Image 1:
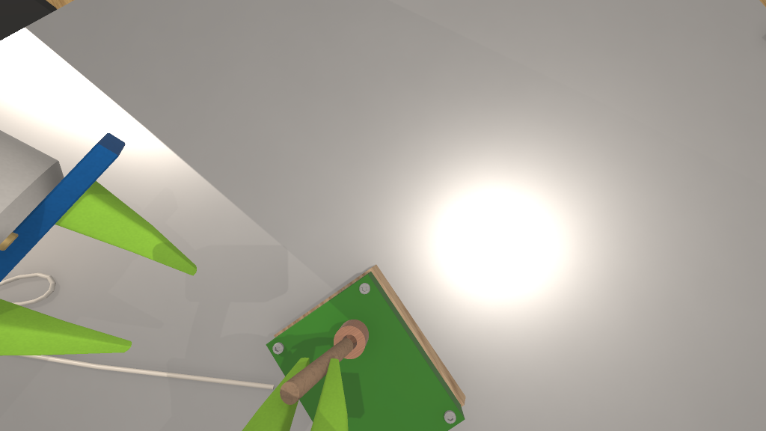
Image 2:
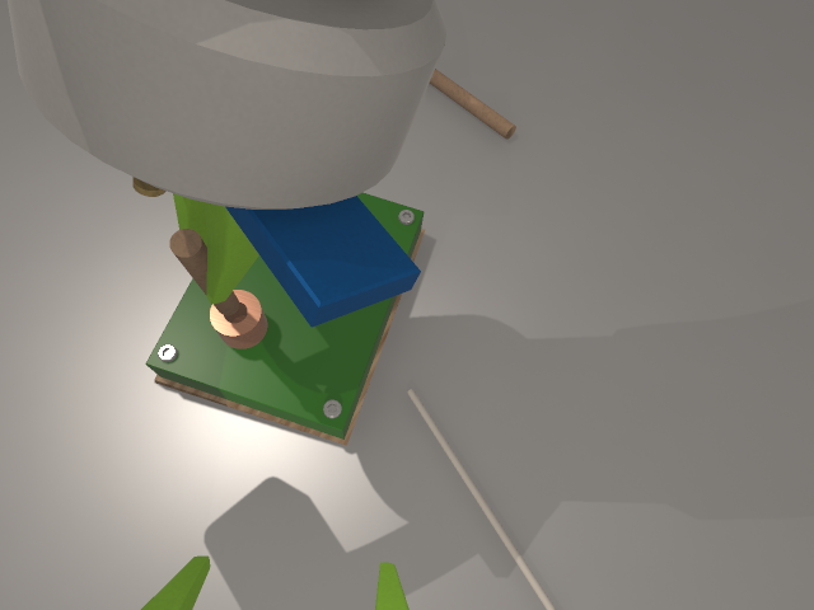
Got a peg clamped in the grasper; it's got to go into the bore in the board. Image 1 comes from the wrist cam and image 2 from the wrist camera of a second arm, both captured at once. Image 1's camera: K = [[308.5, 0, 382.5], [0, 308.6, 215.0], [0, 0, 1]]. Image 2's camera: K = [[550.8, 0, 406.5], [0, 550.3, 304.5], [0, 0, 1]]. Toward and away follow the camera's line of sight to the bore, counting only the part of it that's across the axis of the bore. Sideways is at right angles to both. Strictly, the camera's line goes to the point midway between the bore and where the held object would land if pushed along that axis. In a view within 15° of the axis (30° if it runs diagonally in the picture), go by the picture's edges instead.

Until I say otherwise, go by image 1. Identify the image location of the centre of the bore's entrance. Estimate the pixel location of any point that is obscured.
(349, 342)
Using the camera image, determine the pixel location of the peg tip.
(346, 345)
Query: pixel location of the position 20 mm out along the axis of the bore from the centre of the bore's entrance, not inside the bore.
(340, 358)
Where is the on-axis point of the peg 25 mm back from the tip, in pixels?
(324, 364)
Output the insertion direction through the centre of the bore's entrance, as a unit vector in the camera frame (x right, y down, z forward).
[0.09, 0.07, 0.99]
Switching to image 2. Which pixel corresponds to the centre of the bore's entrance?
(235, 312)
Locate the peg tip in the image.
(228, 304)
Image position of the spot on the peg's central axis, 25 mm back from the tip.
(210, 279)
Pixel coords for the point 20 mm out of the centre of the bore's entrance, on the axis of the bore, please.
(220, 284)
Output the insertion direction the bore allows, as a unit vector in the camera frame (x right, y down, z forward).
[-0.07, 0.41, 0.91]
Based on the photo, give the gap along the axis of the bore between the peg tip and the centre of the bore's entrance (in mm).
7.1
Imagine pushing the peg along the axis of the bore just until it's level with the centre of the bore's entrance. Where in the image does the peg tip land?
(233, 313)
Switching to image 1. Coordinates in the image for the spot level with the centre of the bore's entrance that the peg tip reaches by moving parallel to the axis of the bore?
(349, 340)
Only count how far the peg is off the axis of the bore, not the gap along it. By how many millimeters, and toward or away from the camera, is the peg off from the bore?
0.7 mm toward the camera.
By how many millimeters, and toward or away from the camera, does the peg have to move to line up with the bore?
0.7 mm away from the camera.
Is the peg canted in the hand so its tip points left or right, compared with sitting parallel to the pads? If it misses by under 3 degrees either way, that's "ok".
Right
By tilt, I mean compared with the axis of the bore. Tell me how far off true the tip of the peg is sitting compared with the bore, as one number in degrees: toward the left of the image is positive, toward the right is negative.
-9°
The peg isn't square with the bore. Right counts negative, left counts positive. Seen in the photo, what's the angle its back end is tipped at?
9°
